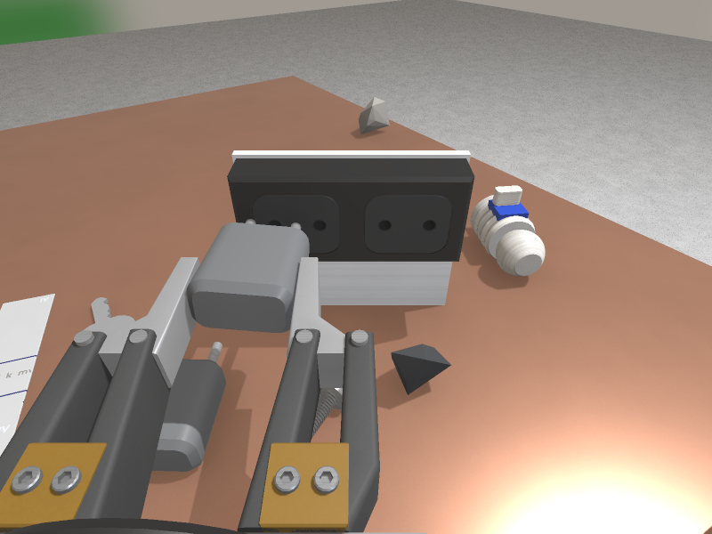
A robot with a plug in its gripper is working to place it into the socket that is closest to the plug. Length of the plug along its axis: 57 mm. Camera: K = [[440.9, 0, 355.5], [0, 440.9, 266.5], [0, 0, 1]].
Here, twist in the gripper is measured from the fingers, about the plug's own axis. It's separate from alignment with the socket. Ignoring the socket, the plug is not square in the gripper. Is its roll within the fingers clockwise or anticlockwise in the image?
Clockwise
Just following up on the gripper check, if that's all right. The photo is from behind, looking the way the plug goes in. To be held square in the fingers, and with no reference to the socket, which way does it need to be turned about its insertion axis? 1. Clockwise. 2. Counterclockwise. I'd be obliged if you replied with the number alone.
2
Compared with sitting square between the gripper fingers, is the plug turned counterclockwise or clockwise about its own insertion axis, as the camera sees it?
Clockwise
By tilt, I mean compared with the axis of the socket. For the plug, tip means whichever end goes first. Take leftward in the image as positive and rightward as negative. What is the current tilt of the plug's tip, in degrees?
-3.1°
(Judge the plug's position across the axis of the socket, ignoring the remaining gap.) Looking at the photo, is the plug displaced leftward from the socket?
Yes
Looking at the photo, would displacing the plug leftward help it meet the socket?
No
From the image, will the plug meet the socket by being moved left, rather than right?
No
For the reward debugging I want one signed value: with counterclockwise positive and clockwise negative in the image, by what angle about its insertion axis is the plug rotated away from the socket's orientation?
-3.9°
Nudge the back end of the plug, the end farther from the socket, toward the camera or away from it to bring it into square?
Away from it
